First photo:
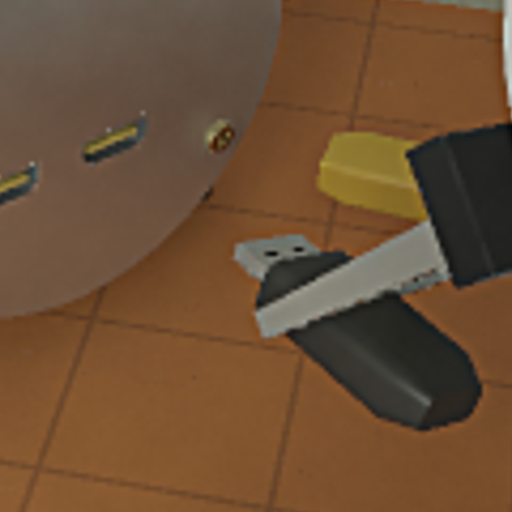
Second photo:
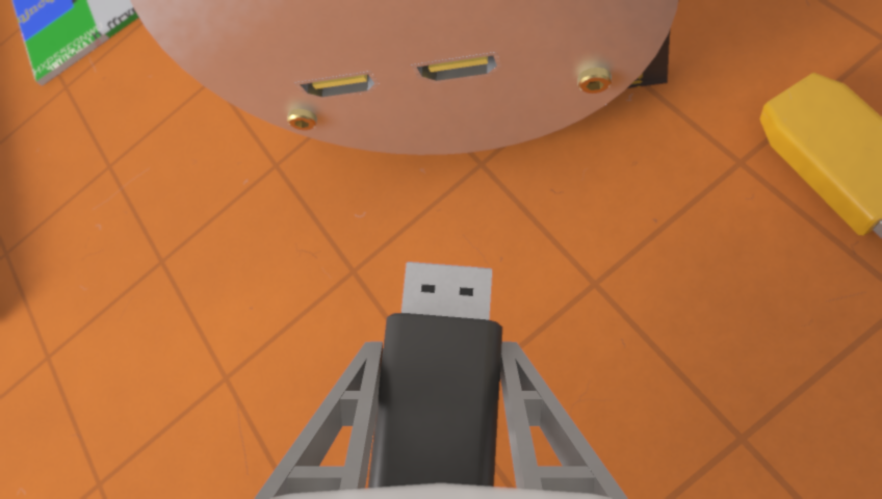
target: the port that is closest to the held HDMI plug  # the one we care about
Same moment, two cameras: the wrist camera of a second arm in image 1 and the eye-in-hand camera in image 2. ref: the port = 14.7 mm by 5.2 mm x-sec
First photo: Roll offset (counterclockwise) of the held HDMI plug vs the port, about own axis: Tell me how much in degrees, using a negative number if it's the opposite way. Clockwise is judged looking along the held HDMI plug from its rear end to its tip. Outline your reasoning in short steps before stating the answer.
Across its tip, its midline runs from [260, 260] to [268, 237]
Matched to the port, that would run from [263, 259] to [265, 238]
So it's rolled about 17° clockwise
Answer: -17
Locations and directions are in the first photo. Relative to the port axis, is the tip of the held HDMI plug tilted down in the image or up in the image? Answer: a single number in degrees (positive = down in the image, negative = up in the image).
-3
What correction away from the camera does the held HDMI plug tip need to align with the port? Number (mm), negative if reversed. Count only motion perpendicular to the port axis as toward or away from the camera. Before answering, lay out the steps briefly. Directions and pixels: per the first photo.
The first photo: tip at [264, 249], port at [115, 142]
The second photo: tip at [449, 268], port at [457, 69]
Let g be the gap along the axis, d the offset away from the first photo's camera, and s the offset downward in the first photo
s ≈ -0.5 mm
In the first photo it looks 30.0 mm out along the axis: 0.77 g + 0.64 d = 30.0
In the second photo it looks -0.4 mm across the axis (right is positive): 0.85 d - 0.52 s = -0.4
Solving: g = 39.6 mm, d = -0.8 mm
Answer: 0.8
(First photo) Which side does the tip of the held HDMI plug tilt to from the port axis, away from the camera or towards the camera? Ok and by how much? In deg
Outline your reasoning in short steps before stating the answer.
If it were straight, the held HDMI plug would be seen about 57° from end-on
It's seen about 55° from end-on
Its rear end leans 57 - 55 = 2° towards the camera, so its tip points away from the camera
Answer: 2° away
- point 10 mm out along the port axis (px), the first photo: [150, 168]
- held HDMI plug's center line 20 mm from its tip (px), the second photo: [439, 390]
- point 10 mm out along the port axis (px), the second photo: [456, 115]
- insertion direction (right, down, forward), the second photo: [0.04, -0.94, 0.33]
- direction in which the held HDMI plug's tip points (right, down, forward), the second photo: [0.08, -0.95, 0.30]
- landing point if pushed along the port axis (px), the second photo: [456, 66]
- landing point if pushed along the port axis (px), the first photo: [115, 138]
